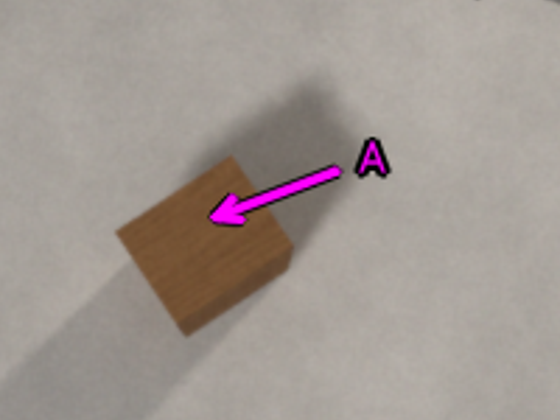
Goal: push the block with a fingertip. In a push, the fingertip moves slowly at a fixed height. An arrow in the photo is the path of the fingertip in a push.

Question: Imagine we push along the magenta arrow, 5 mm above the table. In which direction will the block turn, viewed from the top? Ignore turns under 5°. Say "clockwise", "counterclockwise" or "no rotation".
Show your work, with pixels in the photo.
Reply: The push goes from (335, 171) to (215, 217).
In the photo, it goes mostly left.
The center of mass is at (207, 252). Projected to the push's height, it's at (209, 261).
The push's line passes above the center of mass.
Pushing left, above the center of mass, turns it counterclockwise.
Answer: counterclockwise
